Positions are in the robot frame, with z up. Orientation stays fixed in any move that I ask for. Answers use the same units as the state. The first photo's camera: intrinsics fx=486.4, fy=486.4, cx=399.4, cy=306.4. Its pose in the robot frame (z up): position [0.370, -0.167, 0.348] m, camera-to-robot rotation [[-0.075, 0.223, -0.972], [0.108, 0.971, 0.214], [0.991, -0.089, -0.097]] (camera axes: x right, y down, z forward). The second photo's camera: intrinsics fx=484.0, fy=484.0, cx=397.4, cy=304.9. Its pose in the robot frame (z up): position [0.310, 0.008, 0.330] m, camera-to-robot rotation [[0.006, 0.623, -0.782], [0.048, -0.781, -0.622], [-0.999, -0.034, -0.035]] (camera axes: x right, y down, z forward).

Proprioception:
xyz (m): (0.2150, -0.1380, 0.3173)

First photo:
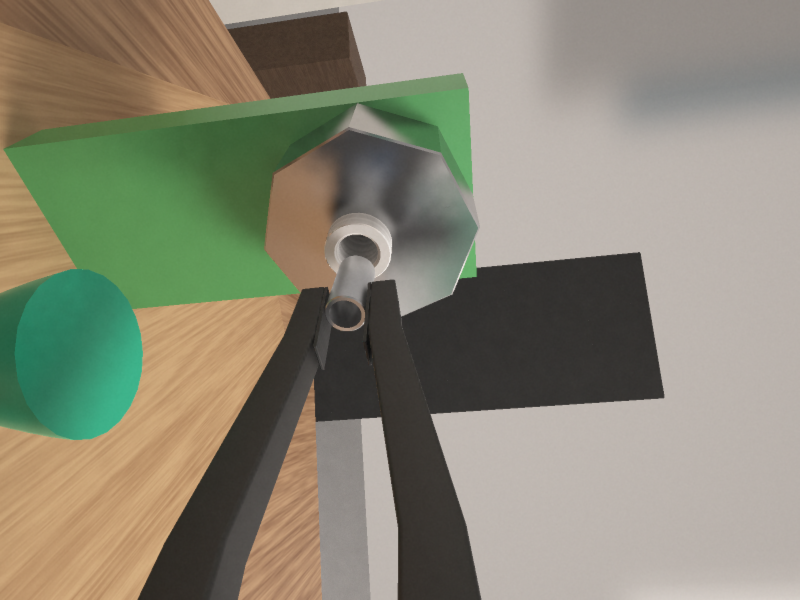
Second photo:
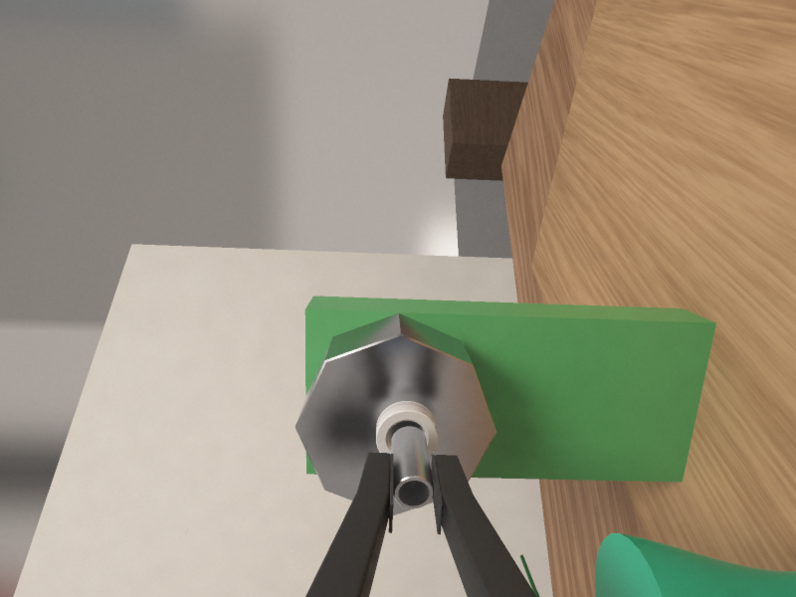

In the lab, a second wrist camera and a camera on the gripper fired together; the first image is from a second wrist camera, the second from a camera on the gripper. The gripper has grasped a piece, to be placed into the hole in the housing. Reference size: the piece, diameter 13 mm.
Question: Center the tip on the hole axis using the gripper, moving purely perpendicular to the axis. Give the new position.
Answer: (0.2163, -0.1410, 0.3174)
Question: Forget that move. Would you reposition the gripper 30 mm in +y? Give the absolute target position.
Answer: (0.2150, -0.1080, 0.3173)
